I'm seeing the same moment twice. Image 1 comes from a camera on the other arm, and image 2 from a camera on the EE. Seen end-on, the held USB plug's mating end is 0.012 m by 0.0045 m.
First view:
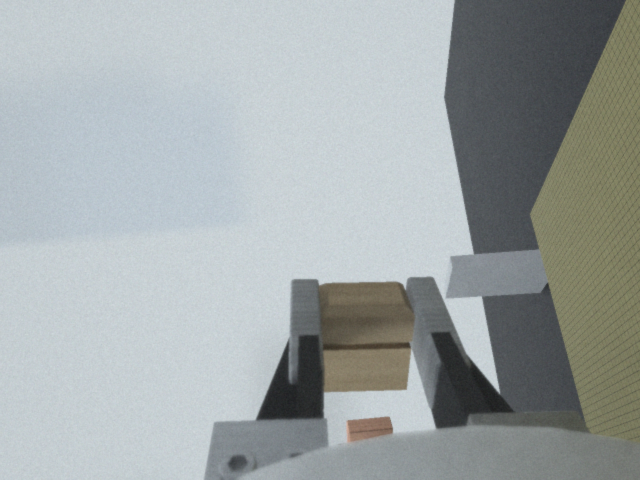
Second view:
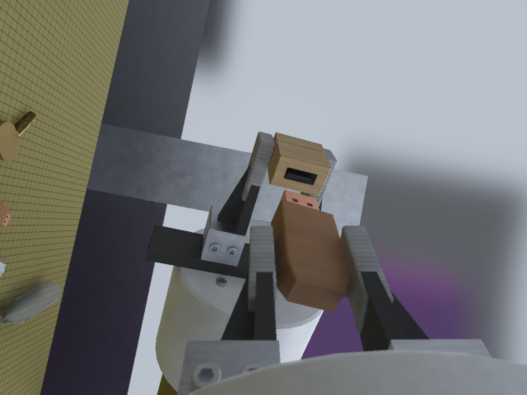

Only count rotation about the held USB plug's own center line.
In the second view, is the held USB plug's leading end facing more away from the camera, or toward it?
away
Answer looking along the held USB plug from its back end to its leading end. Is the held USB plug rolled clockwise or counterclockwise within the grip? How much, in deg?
clockwise, 18.9°
